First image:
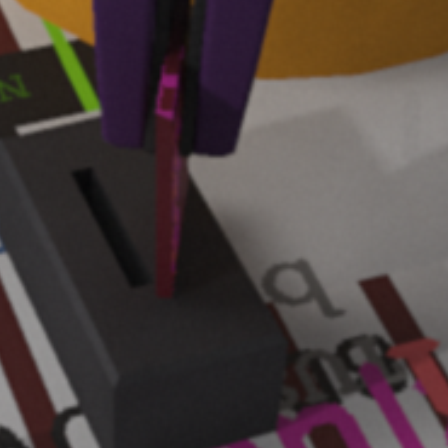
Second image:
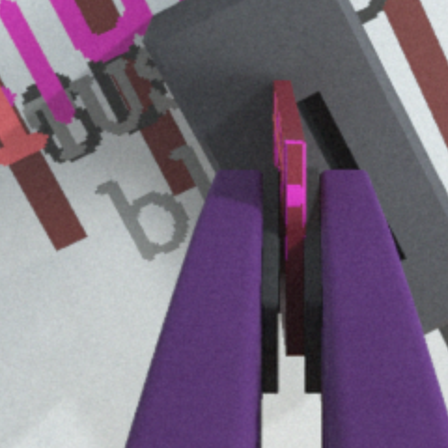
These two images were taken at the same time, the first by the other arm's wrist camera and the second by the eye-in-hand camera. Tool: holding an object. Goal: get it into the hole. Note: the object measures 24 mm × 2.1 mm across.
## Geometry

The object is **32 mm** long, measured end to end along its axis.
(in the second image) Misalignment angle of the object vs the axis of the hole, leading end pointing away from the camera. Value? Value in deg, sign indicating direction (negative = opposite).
+1

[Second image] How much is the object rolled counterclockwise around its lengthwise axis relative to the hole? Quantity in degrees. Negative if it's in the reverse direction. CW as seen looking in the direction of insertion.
-27

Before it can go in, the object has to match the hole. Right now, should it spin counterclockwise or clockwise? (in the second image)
counterclockwise

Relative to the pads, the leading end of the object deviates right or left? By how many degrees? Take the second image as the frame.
Left, 3 degrees

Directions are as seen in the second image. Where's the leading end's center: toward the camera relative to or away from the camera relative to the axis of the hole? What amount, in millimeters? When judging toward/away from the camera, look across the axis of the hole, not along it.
Toward, 2.8 mm
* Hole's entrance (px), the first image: (111, 225)
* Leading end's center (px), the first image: (172, 237)
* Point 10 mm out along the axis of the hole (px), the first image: (111, 170)
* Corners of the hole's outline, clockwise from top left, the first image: (69, 171), (92, 166), (154, 282), (131, 288)
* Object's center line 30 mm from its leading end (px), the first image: (174, 61)
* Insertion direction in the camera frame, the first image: [0.00, 0.58, 0.82]
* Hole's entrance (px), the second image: (351, 182)
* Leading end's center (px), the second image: (282, 172)
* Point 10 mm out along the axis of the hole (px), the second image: (357, 205)
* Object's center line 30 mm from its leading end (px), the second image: (294, 246)
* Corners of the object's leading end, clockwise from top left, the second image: (273, 79), (290, 79), (290, 260), (274, 261)
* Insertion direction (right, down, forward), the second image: [-0.02, -0.29, 0.96]
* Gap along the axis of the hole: 0.3 mm
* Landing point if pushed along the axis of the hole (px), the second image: (282, 171)
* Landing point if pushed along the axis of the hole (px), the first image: (172, 238)

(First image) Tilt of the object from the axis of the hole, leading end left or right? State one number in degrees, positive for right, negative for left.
+2

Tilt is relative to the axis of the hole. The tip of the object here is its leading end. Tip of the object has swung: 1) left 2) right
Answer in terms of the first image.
2
